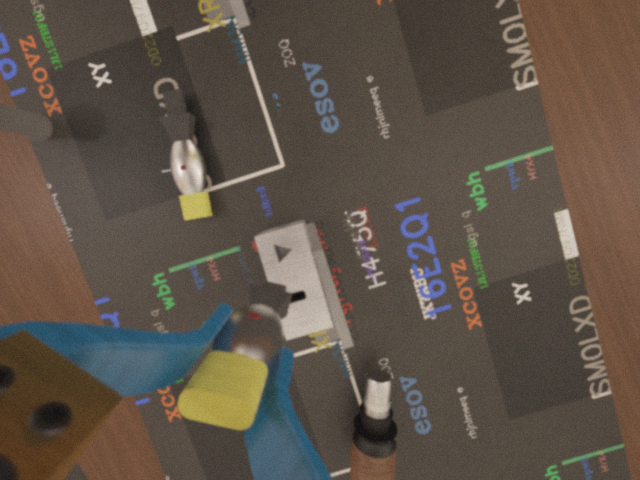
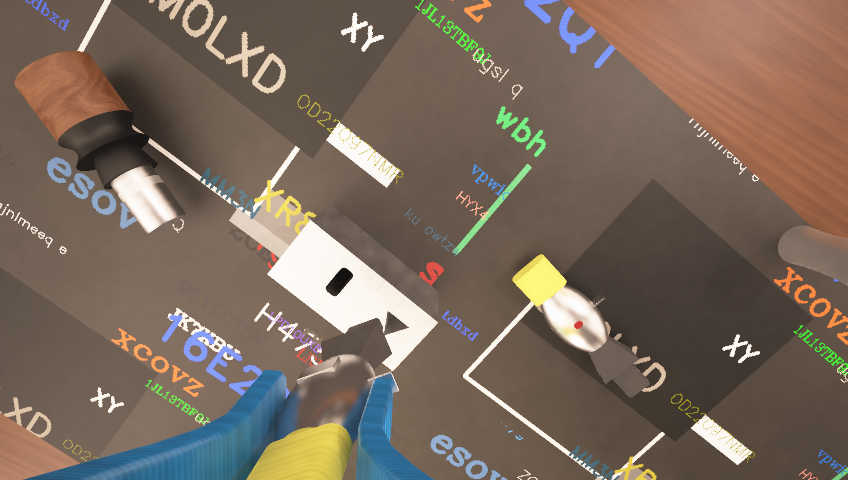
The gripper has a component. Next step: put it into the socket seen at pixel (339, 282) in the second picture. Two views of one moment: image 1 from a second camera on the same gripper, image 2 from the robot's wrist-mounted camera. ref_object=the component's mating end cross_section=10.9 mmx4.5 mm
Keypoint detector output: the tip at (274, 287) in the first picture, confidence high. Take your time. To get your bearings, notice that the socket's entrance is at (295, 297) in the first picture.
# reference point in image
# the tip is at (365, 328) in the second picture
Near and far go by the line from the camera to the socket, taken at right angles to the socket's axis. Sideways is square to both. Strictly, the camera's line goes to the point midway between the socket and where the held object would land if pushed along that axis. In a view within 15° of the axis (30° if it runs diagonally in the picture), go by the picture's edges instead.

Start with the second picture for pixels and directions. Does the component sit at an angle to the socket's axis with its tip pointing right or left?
right

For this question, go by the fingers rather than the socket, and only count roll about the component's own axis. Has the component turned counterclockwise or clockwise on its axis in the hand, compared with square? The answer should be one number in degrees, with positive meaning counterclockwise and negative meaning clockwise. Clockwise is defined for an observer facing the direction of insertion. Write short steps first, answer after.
Across its tip, its midline runs from (362, 322) to (368, 334)
Square in the fingers, that would run from (365, 322) to (365, 335)
So it's rolled about 25° counterclockwise
Answer: 25

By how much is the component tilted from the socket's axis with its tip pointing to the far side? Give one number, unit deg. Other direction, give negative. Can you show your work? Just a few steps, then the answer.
Tip at (365, 328)
50 mm back along its center line: (322, 419)
If it were straight, that would be at (323, 437)
The difference has a component of 15.0 px to the near side
At about 4.34 px/mm, that's 15.0 / 4.34 = 3.5 mm
Its tail end leans asin(3.5 / 50) = 4° that way, so its tip points to the far side
Answer: 4

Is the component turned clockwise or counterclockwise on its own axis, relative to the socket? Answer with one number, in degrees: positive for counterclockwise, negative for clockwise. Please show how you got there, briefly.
Across its tip, its midline runs from (362, 322) to (368, 334)
Matched to the socket, that would run from (360, 324) to (370, 333)
So it's rolled about 28° clockwise
Answer: -28

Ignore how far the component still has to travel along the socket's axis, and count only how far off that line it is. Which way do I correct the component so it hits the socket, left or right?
left

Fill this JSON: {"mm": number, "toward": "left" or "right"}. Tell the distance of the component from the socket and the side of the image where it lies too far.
{"mm": 15.0, "toward": "right"}
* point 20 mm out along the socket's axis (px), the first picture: (293, 310)
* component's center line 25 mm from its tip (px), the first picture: (263, 310)
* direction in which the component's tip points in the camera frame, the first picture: [0.04, -0.16, 0.99]
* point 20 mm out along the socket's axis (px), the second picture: (325, 302)
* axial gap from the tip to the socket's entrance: 25.2 mm
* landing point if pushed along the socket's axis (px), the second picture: (377, 298)
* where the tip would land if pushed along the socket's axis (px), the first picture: (280, 273)

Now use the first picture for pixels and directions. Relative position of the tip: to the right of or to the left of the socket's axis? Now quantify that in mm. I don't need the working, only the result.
left, 11.1 mm

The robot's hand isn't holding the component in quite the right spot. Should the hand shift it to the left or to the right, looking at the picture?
It should shift it to the right.
